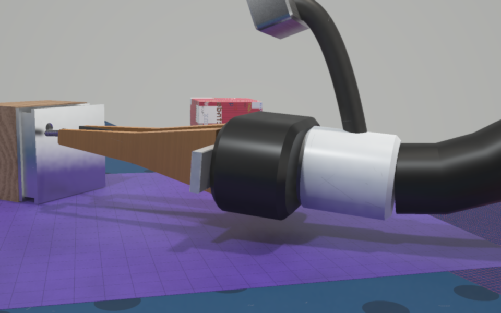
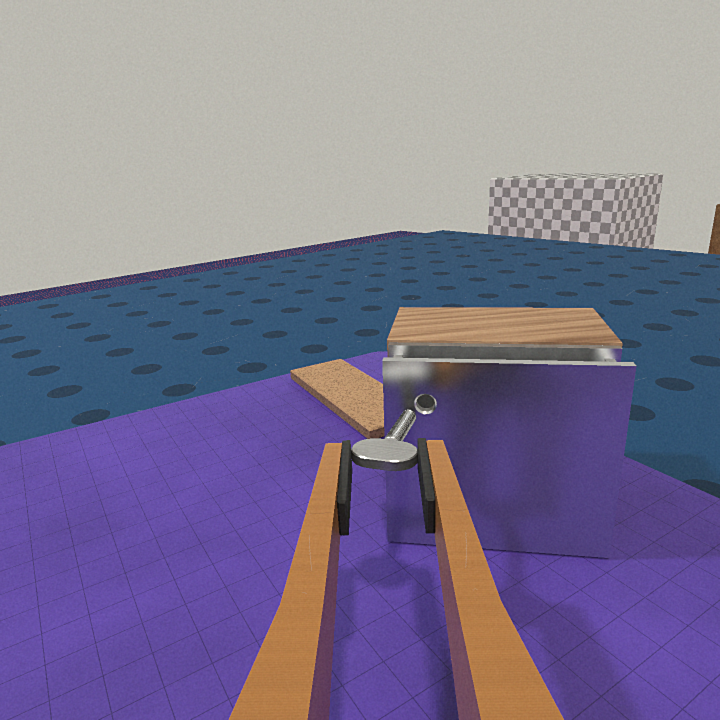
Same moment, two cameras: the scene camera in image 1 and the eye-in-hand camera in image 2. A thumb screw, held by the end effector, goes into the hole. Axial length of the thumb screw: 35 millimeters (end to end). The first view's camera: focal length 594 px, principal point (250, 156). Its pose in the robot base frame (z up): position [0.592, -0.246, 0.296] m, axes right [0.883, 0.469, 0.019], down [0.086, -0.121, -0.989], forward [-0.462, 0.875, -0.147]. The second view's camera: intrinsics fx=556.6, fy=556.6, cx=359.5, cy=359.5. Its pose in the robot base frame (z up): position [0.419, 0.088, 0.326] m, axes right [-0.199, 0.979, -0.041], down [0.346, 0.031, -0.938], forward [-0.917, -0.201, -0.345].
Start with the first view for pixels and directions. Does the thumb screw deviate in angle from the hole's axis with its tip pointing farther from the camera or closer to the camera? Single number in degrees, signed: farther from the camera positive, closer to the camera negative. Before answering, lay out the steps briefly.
If it were straight, the thumb screw would be seen about 45° from end-on
It's seen about 36° from end-on
Its back end leans 45 - 36 = 9° closer to the camera, so its tip points farther from the camera
So: 9
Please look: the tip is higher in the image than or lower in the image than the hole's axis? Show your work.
Tip at (47, 133), hole at (49, 127)
Gap along the axis ≈ 2.7 mm
Pushed straight in, it lands at (44, 132)
Its miss has a component of 5.5 px down in the image
Scale that way ≈ 1.35 px/mm
Offset = 5.5 / 1.35 = 4.1 mm
So: lower
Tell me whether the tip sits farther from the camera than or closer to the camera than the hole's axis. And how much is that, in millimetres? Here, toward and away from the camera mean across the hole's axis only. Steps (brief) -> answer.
The first view: tip at (47, 133), hole at (49, 127)
The second view: tip at (408, 416), hole at (425, 403)
Let g be the gap along the axis, d the offset away from the first view's camera, and s the offset downward in the first view
s ≈ 4.1 mm
In the first view it looks -1.3 mm out along the axis: 0.71 g + 0.7 d = -1.3
In the second view it looks -4.7 mm across the axis (right is positive): 1.0 d - 0.02 s = -4.7
Solving: g = 2.7 mm, d = -4.6 mm
So: 4.6 mm closer
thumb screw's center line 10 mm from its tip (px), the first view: (55, 133)
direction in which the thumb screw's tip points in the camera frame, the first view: [-0.82, -0.03, 0.57]
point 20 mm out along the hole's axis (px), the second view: (421, 432)
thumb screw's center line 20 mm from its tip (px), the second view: (392, 441)
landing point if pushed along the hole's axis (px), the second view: (409, 412)
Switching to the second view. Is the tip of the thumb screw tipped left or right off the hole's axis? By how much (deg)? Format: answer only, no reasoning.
9° right
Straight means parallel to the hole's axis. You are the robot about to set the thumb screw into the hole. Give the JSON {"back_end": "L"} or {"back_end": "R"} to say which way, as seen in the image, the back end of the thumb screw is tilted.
{"back_end": "L"}
